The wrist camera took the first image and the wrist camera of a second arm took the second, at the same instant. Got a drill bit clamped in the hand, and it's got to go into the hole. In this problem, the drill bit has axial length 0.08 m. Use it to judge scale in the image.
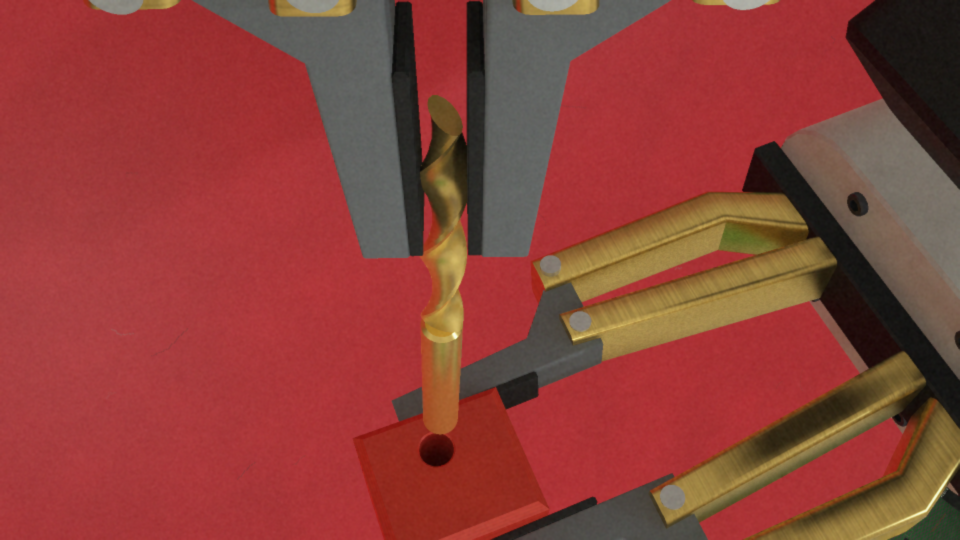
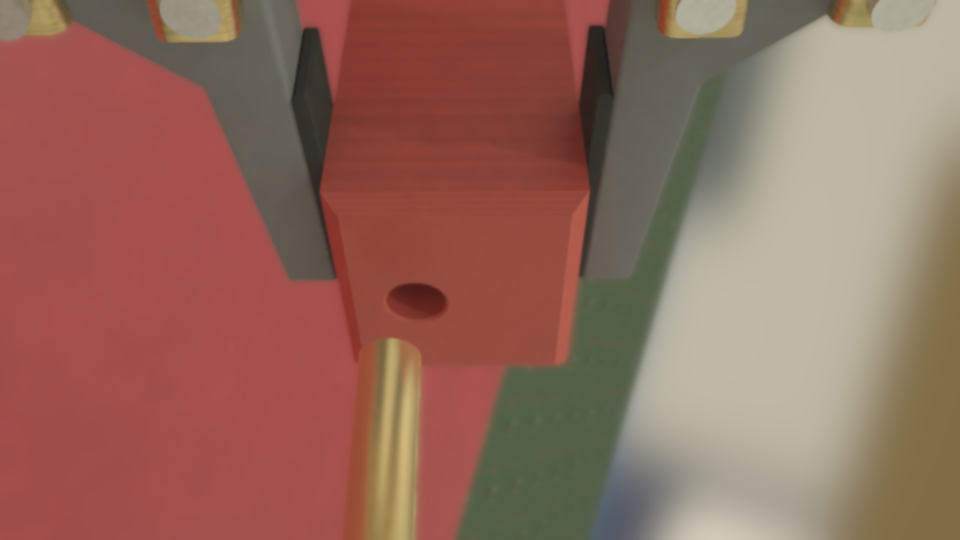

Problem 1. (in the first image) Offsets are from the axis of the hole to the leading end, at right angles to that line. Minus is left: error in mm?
1.2 mm
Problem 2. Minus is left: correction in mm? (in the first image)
-1.2 mm
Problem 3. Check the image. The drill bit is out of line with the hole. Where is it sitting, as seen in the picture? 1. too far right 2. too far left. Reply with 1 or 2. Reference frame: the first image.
1
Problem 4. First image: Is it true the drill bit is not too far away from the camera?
No
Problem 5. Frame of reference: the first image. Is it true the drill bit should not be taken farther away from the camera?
Yes
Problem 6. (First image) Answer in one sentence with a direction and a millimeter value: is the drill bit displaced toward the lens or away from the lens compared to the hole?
It is displaced 2.6 mm away from the lens.
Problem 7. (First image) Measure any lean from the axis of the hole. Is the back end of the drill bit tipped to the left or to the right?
right
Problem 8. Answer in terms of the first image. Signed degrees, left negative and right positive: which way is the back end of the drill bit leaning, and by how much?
+2°
